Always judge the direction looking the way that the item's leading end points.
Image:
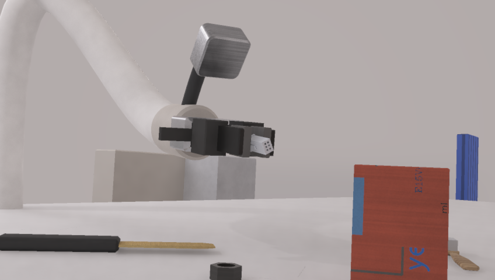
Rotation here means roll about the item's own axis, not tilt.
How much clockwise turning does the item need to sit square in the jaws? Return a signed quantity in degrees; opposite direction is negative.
-27.3
